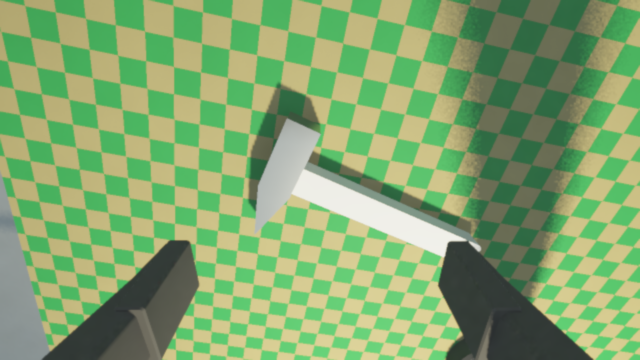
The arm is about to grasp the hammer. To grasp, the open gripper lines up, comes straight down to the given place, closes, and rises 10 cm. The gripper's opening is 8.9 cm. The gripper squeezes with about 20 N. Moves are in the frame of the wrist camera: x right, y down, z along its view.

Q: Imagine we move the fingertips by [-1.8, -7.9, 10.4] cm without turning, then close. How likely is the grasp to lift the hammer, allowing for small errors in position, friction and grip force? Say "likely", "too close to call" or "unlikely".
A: too close to call

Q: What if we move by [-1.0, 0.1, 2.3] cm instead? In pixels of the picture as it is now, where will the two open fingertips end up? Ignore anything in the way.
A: [196, 251] and [397, 251]

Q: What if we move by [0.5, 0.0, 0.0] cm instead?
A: [209, 263] and [455, 264]

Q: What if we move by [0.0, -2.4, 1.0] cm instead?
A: [206, 195] and [430, 196]

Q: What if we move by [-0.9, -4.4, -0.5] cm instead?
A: [162, 139] and [420, 140]

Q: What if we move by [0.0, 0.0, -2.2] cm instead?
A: [162, 286] and [474, 286]

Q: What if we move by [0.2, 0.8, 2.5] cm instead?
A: [225, 266] and [424, 267]

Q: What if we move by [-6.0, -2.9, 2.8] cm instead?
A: [92, 182] and [286, 182]
